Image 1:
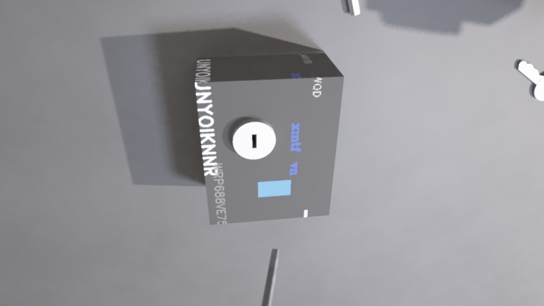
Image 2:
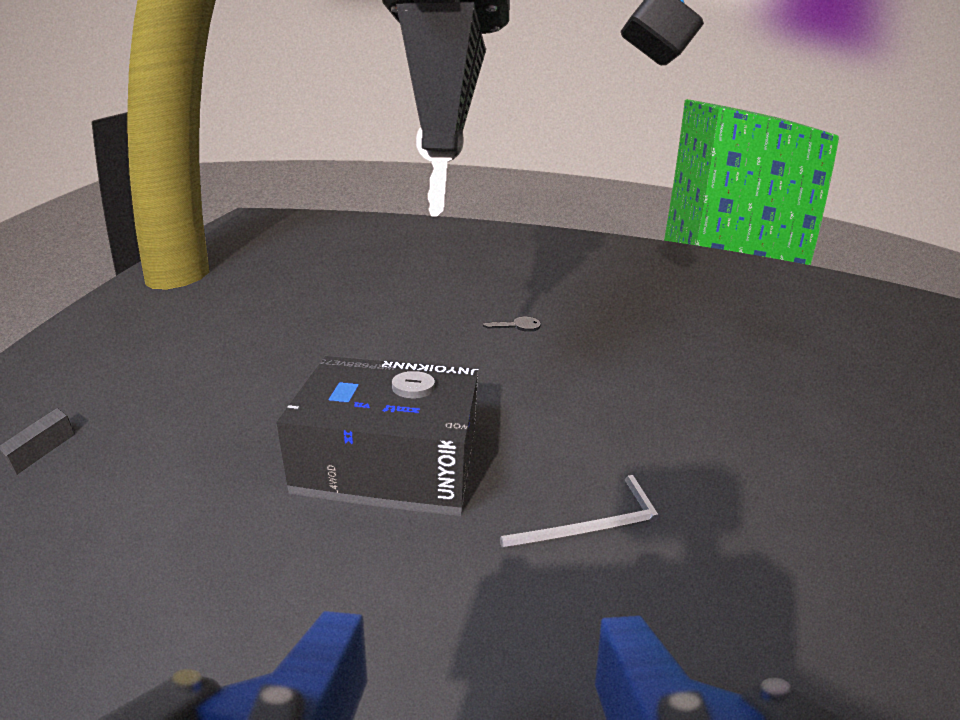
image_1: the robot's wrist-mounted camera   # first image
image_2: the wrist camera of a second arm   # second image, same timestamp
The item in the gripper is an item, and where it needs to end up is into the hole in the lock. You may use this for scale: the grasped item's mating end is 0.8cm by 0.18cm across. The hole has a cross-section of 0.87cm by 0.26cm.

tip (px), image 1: [276, 251]
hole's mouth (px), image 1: [254, 141]
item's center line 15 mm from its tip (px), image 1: [269, 289]
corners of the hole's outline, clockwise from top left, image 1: [251, 134], [256, 133], [256, 148], [252, 148]
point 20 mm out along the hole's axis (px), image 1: [258, 161]
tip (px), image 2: [434, 216]
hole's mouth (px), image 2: [413, 381]
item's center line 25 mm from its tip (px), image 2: [438, 164]
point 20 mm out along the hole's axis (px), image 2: [413, 346]
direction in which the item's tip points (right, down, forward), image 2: [-0.07, 0.98, 0.19]
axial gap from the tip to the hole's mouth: 88.5 mm
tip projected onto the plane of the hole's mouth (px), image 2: [430, 382]
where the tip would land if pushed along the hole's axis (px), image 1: [252, 125]
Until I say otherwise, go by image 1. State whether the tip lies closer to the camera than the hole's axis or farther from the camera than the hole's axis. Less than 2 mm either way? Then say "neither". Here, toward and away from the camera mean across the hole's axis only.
closer
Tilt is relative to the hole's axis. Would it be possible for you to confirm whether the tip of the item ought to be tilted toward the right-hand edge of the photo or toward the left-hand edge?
It ought to be tilted toward the left-hand edge.
